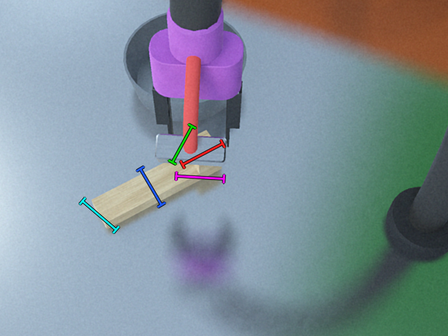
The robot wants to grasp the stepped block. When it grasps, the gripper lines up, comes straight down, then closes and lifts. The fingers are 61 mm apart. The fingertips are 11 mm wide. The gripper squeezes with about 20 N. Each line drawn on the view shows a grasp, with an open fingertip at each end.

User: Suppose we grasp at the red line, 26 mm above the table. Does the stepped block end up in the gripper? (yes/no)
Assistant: yes
